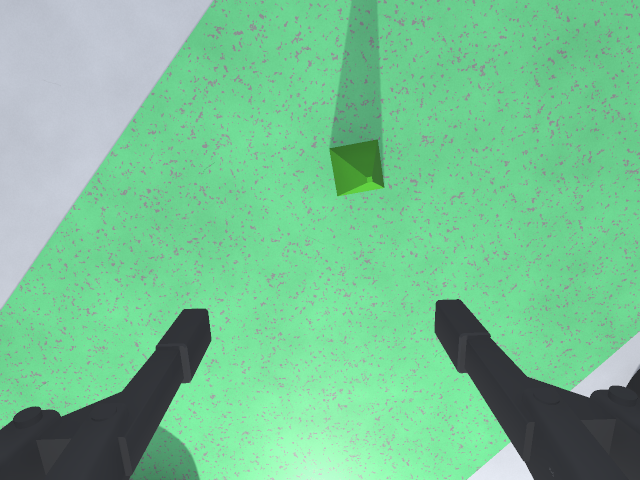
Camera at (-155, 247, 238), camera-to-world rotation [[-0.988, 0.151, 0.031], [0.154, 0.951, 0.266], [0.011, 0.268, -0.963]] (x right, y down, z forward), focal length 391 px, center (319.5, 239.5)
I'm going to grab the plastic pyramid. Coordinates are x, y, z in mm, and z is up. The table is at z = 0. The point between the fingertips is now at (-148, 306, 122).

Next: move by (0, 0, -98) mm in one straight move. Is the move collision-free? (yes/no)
yes

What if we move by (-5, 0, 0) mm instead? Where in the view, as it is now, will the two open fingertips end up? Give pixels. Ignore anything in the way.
(226, 322) and (451, 314)

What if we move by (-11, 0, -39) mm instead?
(259, 276) and (432, 270)

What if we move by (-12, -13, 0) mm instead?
(237, 281) and (469, 273)

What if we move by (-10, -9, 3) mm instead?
(231, 298) and (466, 289)

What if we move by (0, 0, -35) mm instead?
(232, 284) and (409, 277)

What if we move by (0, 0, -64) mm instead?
(244, 261) and (395, 256)

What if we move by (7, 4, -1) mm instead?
(194, 336) and (415, 328)
